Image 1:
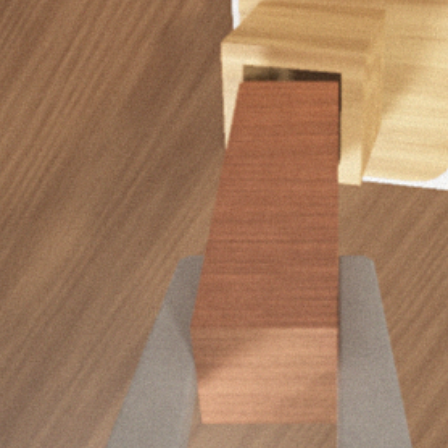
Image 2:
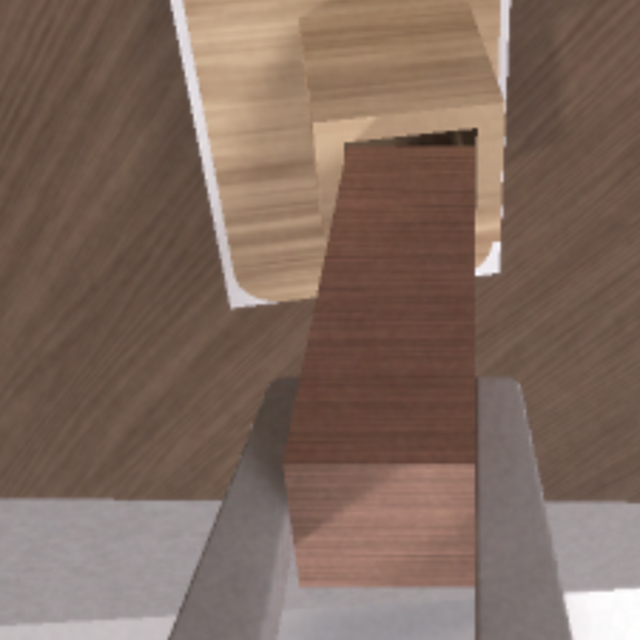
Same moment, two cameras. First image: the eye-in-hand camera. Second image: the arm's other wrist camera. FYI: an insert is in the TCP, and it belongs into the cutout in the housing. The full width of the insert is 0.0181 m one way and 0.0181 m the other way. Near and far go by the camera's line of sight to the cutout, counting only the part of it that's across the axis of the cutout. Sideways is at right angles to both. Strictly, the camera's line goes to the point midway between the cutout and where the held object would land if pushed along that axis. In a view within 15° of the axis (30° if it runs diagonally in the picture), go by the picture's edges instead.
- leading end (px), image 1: (290, 122)
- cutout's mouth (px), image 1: (292, 115)
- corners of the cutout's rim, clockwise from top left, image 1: (242, 64), (341, 72), (340, 164), (245, 154)
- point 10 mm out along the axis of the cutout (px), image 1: (278, 137)
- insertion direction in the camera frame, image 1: [0.19, -0.39, 0.90]
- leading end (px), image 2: (412, 200)
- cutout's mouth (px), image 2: (412, 186)
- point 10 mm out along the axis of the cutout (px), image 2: (423, 231)
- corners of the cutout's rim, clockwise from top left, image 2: (343, 142), (477, 128), (475, 226), (351, 241)
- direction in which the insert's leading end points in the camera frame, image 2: [0.00, -0.52, 0.85]
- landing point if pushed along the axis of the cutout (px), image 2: (409, 186)
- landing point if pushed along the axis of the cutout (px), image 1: (294, 115)

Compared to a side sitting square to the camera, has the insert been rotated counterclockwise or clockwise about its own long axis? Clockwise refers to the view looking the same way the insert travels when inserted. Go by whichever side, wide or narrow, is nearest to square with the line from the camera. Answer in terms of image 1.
counterclockwise

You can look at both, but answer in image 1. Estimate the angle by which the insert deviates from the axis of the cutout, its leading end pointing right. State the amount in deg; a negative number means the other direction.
-14

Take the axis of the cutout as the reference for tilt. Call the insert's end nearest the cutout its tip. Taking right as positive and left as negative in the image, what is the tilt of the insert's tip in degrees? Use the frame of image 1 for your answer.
-14°

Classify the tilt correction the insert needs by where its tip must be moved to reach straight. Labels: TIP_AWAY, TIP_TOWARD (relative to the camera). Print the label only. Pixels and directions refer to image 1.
TIP_AWAY

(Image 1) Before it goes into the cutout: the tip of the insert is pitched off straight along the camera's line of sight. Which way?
Toward the lens

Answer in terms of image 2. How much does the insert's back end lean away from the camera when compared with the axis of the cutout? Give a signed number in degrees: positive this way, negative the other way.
-10

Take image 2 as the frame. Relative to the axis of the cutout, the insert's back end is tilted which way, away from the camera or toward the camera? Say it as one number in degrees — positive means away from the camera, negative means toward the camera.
-10
